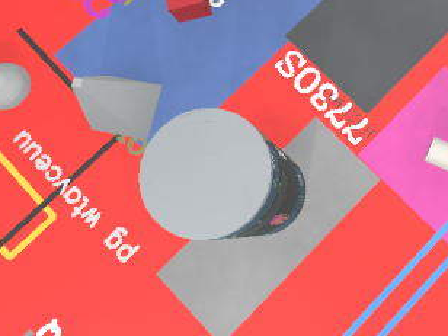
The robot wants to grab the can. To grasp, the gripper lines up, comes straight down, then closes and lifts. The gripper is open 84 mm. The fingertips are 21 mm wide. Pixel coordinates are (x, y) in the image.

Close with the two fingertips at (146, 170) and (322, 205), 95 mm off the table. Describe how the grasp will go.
It's held firmly, and lifts cleanly.
